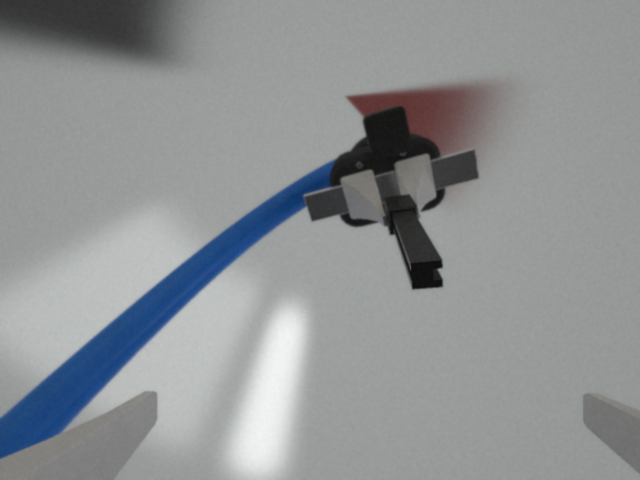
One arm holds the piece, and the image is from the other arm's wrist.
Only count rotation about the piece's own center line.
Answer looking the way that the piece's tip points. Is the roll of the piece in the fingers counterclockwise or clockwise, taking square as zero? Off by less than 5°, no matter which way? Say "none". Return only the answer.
counterclockwise
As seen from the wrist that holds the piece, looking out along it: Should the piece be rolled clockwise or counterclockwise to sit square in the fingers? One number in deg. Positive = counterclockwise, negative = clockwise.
-8
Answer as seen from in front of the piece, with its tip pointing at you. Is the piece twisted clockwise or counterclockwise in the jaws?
clockwise
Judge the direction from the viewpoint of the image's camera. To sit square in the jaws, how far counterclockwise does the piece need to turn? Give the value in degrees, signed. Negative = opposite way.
8
